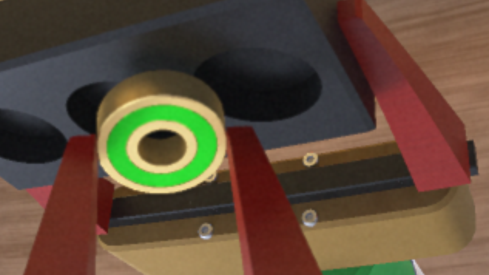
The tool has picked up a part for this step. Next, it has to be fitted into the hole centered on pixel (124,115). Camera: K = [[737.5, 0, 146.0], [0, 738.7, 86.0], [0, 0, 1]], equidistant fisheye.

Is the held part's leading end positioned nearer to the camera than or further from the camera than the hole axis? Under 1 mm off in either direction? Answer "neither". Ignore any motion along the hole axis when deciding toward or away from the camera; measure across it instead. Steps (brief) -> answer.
Leading end at x=160, y=121, hole at x=124, y=115
Gap along the axis ≈ 6.4 mm
Pushed straight in, it lands at x=164, y=95
Its miss has a component of 25.9 px nearer to the camera
Scale that way ≈ 2.5 px/mm
Offset = 25.9 / 2.5 = 10.4 mm
So: nearer
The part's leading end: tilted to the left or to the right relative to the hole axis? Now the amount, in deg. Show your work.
Leading end at x=160, y=121
10 mm back along its center line: x=162, y=155
If it were straight, that would be at x=154, y=165
The difference has a component of 6.0 px to the right
At about 5.16 px/mm, that's 6.0 / 5.16 = 1.2 mm
Its rear end leans asin(1.2 / 10) = 7° that way, so its leading end points to the left
So: left, 7°
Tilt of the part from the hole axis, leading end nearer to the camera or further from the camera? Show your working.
If it were straight, the part would be seen about 59° from end-on
It's seen about 40° from end-on
Its rear end leans 59 - 40 = 19° nearer to the camera, so its leading end points further from the camera
So: further
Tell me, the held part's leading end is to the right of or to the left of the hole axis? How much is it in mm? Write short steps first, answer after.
Leading end at x=160, y=121, hole at x=124, y=115
Gap along the axis ≈ 6.4 mm
Pushed straight in, it lands at x=164, y=95
Its miss has a component of 36.2 px to the right
Scale that way ≈ 4.7 px/mm
Offset = 36.2 / 4.7 = 7.7 mm
So: right, 7.7 mm
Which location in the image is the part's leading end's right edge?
x=222, y=126
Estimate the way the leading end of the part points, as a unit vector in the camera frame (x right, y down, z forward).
[-0.02, -0.60, 0.80]
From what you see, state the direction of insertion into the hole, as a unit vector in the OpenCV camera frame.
[0.13, -0.82, 0.55]
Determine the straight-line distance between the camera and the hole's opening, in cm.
16.1 cm
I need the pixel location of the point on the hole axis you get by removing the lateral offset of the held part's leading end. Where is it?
x=120, y=140
